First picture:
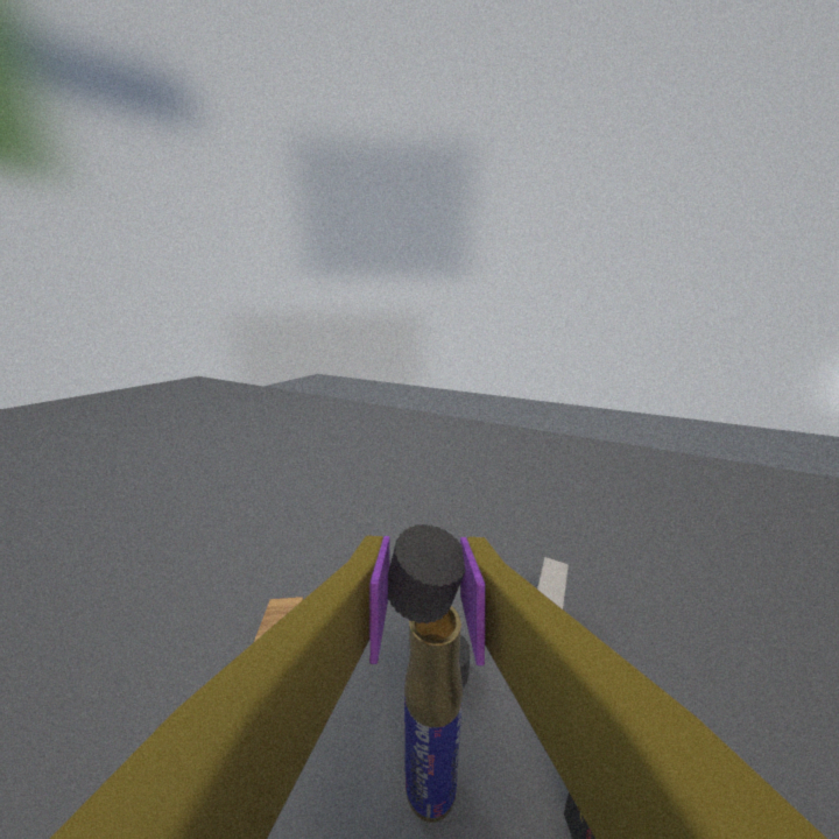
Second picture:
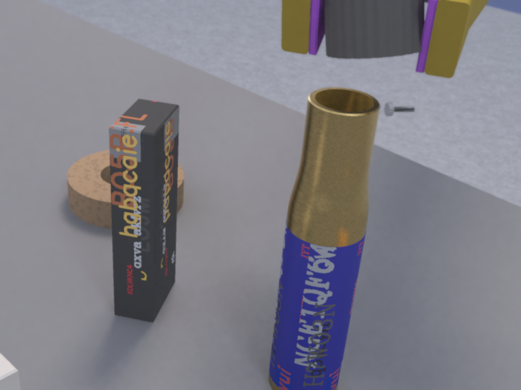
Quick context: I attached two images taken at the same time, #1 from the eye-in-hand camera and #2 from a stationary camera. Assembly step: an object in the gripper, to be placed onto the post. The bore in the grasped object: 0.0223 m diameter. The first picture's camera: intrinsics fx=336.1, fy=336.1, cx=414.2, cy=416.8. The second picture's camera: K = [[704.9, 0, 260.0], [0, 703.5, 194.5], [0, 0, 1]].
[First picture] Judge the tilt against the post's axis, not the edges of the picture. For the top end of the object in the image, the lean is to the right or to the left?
right
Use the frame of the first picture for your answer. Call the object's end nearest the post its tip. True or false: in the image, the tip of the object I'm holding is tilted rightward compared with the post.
False
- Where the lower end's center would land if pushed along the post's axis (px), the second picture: [366, 104]
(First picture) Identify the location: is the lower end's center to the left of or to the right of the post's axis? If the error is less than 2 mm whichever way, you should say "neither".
Left
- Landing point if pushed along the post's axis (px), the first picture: [419, 619]
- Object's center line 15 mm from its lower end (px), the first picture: [427, 563]
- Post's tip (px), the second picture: [344, 100]
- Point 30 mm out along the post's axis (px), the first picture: [436, 559]
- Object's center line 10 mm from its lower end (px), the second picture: [373, 14]
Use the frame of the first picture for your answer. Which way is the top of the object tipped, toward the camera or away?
toward
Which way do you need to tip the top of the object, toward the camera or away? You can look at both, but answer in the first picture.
away
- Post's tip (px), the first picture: [435, 620]
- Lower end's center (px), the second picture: [374, 52]
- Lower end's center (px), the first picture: [419, 589]
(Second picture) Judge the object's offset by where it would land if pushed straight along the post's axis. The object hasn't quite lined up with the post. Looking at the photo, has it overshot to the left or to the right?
It has overshot to the right.
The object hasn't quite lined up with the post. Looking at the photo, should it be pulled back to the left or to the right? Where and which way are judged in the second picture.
It should be pulled back to the left.
